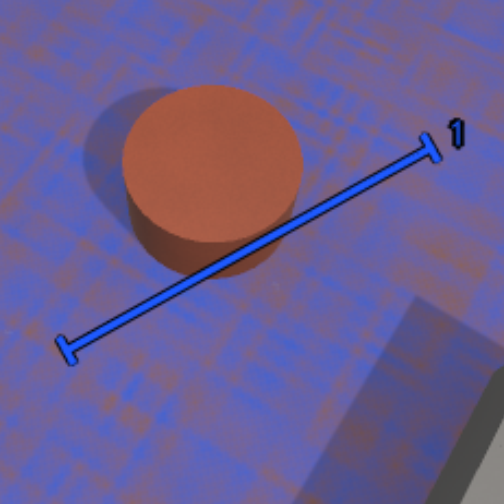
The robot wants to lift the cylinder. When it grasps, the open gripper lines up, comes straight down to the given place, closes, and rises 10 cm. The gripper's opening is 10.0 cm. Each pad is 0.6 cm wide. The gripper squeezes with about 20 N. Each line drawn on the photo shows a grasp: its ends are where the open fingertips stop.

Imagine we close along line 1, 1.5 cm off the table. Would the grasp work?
No.
